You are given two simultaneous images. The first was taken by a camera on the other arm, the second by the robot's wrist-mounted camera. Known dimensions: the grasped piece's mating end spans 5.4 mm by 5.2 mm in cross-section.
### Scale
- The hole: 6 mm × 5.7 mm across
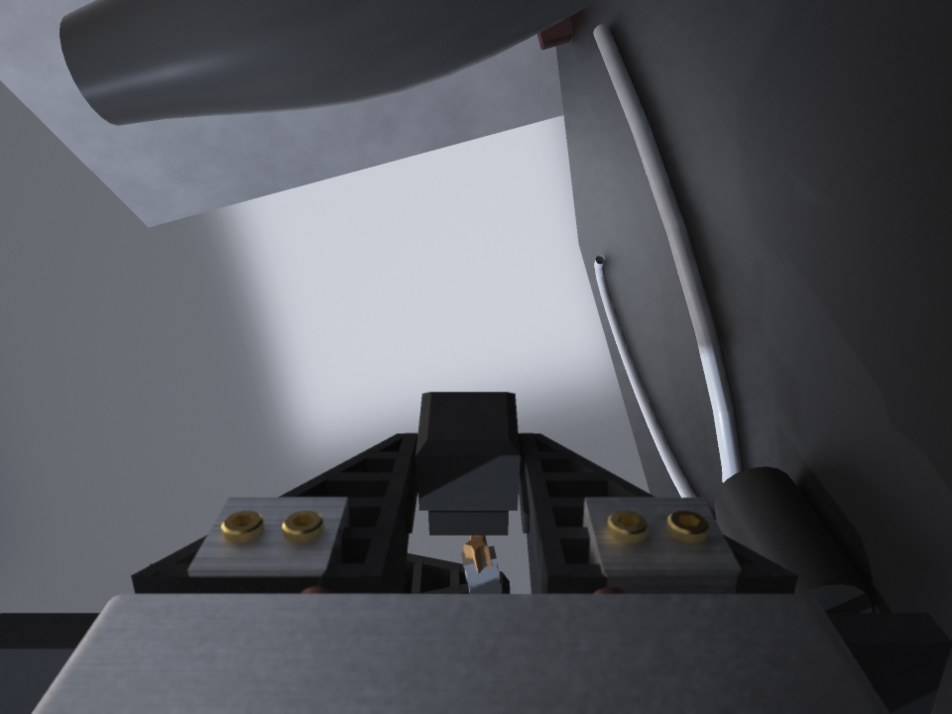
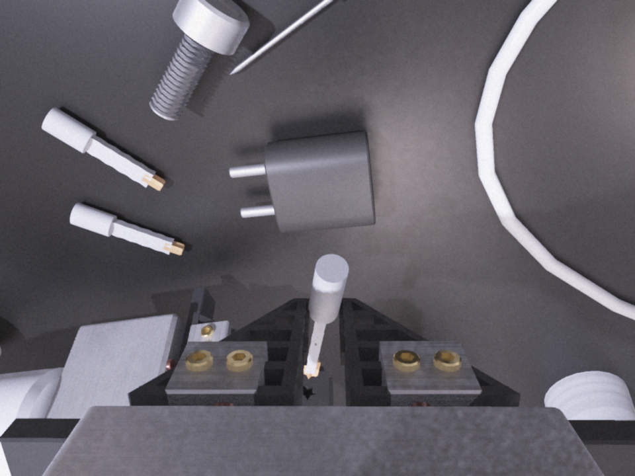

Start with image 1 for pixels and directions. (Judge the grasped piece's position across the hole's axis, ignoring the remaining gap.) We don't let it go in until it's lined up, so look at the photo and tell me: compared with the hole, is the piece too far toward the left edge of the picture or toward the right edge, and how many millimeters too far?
Toward the right edge, 1.4 mm
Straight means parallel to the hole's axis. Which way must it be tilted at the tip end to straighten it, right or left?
right
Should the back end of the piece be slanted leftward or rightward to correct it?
It should be slanted leftward.
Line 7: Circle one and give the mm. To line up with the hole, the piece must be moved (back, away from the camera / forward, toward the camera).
Forward, toward the camera, 1.1 mm
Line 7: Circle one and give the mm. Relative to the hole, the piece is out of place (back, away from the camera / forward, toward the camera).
Back, away from the camera, 1.1 mm
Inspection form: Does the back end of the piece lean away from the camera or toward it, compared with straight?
The back end leans 8.6° away from the camera.
